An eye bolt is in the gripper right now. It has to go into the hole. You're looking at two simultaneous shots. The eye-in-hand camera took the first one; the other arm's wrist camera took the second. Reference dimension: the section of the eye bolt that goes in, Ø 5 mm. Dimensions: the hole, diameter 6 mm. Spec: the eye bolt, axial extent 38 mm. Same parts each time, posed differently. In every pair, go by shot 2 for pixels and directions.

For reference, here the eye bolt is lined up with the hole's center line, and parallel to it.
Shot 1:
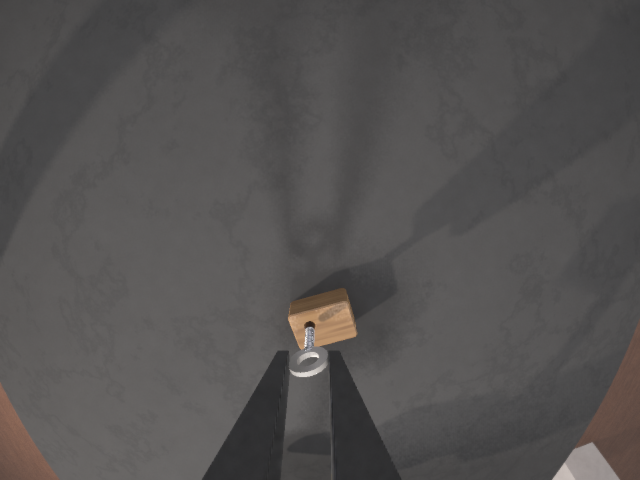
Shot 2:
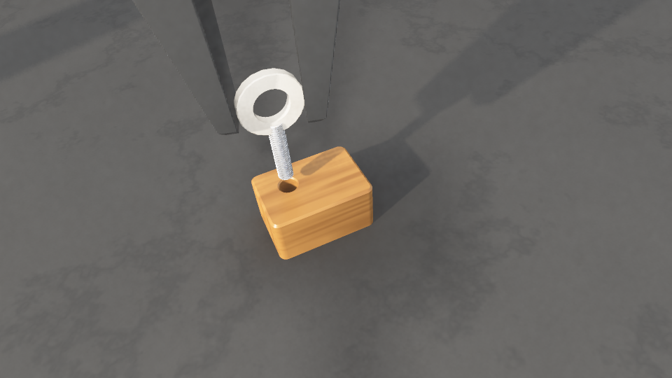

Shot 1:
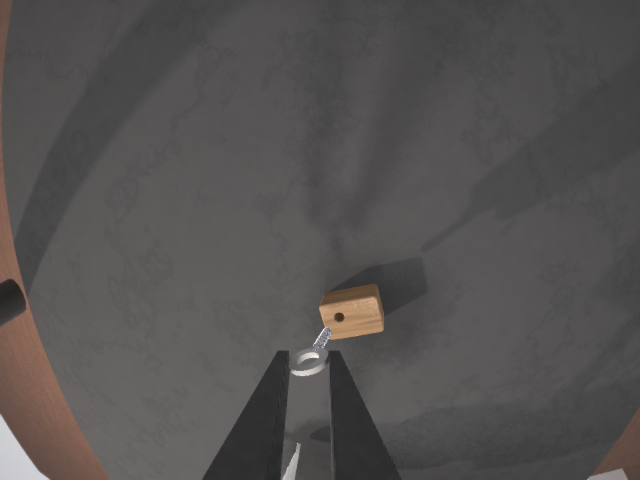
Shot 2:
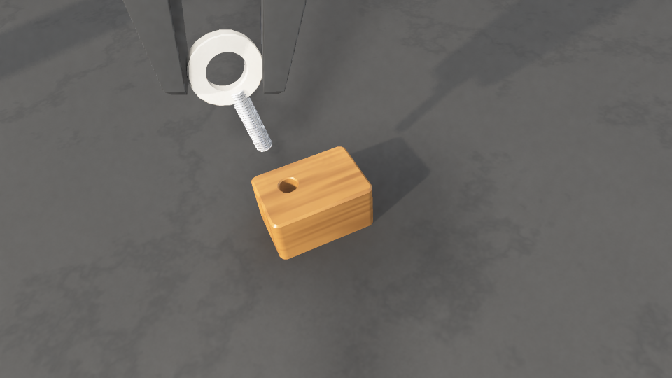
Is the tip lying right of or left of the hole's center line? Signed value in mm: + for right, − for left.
-4

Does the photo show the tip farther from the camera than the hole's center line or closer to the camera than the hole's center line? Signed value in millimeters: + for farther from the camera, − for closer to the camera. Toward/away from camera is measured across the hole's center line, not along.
1

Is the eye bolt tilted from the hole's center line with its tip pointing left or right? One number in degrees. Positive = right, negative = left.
10

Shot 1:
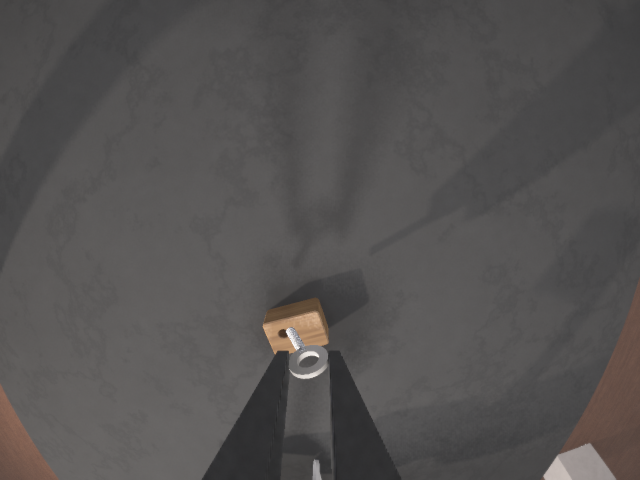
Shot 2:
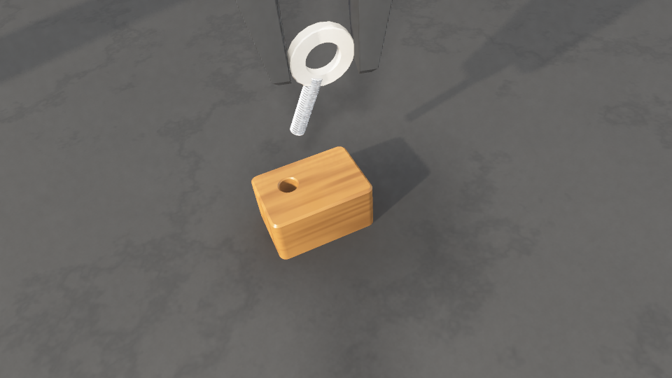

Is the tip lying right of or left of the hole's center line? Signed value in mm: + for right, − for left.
6

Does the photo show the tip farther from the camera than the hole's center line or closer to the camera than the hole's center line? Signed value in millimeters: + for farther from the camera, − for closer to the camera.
10

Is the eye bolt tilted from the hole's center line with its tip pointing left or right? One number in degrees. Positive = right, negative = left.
-21

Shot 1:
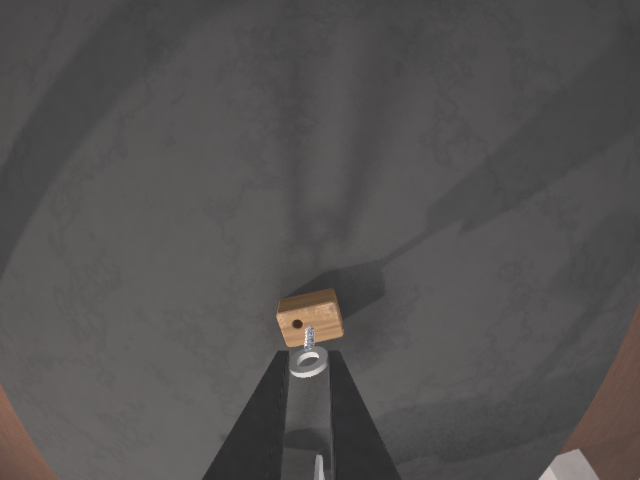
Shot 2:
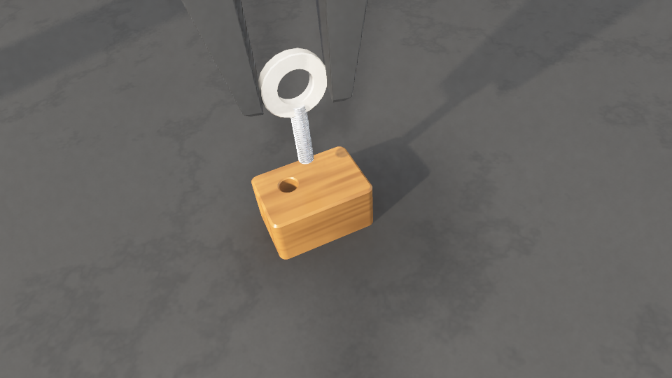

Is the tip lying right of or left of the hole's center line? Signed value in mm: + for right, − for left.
7

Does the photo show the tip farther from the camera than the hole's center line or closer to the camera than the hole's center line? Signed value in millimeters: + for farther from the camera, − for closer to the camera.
2

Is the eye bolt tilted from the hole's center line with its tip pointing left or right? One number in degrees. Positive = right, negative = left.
0

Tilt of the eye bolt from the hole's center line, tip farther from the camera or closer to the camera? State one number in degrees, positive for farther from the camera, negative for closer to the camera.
0

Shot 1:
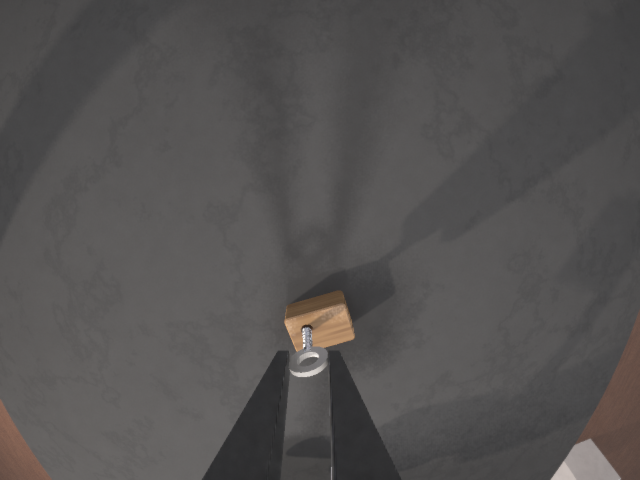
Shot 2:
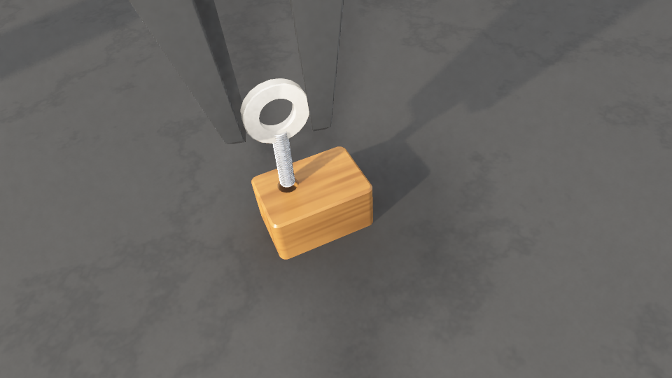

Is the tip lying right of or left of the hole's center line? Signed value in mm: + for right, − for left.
0

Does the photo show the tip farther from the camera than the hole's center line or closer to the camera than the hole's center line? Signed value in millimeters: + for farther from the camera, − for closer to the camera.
0

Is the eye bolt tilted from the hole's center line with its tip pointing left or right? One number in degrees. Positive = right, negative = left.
-2

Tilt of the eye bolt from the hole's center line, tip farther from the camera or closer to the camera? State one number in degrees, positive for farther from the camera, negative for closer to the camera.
0
